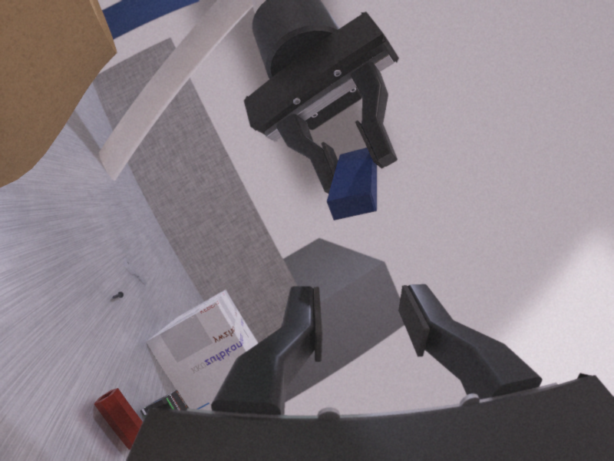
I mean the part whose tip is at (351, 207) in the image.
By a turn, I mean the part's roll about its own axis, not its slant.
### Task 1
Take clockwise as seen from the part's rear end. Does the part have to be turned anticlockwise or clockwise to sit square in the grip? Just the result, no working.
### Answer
clockwise
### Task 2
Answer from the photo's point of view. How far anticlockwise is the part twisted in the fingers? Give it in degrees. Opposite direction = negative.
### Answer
-16
